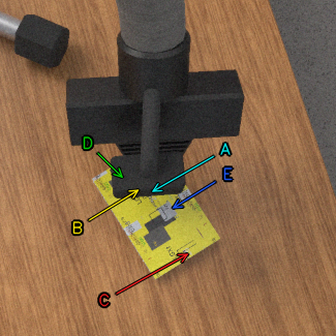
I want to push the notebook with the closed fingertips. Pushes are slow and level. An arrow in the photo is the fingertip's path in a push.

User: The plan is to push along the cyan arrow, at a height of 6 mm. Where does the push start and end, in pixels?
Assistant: From [213, 156] to [153, 191]

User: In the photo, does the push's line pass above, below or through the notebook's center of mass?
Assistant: Above it

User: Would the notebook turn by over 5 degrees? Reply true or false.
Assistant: true
